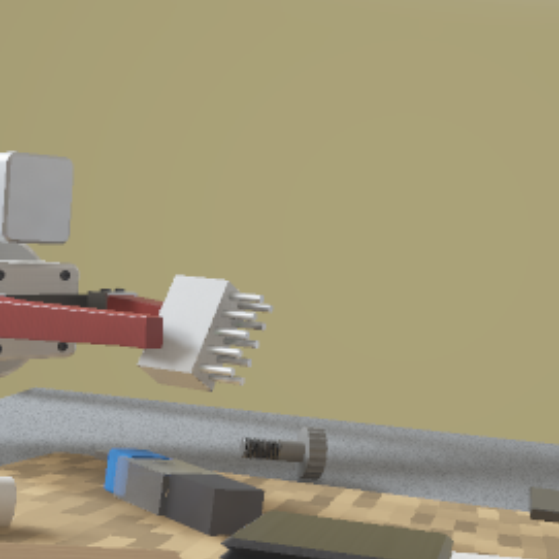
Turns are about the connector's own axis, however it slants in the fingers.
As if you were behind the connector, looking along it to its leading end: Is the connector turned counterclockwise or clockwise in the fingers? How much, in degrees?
Counterclockwise, 31°
